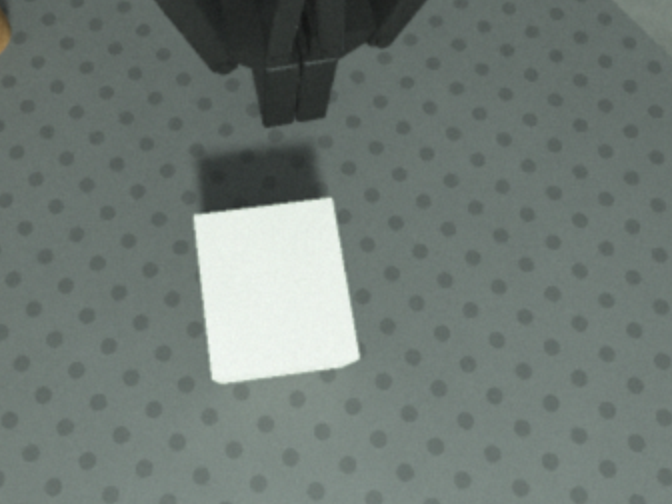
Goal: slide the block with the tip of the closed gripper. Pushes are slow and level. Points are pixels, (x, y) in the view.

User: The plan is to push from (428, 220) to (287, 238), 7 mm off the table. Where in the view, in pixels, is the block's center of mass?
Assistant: (273, 296)

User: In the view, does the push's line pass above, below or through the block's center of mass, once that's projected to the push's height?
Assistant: Above it

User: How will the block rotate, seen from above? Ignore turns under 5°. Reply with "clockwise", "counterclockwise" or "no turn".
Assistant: counterclockwise
